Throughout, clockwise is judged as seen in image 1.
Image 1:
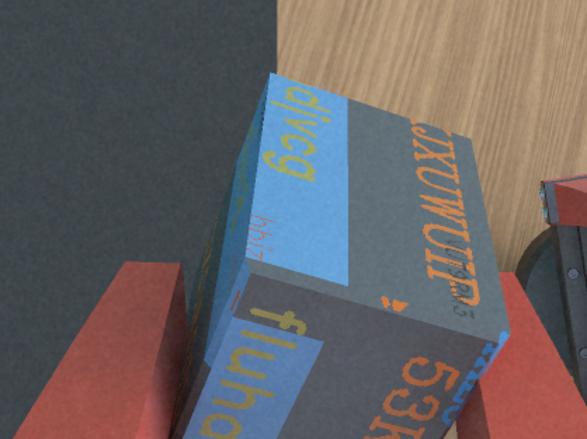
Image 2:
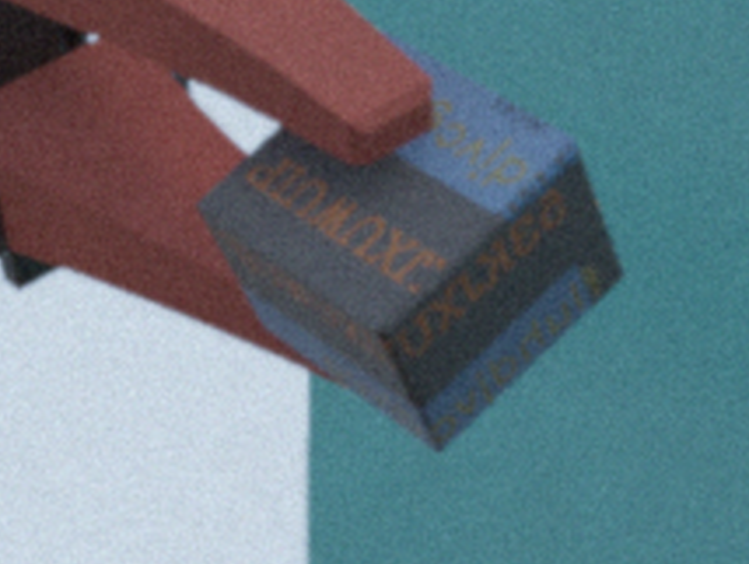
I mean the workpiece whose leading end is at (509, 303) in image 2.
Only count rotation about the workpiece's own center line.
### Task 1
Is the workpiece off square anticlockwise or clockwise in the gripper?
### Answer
Clockwise
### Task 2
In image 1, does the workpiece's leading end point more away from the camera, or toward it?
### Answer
Away
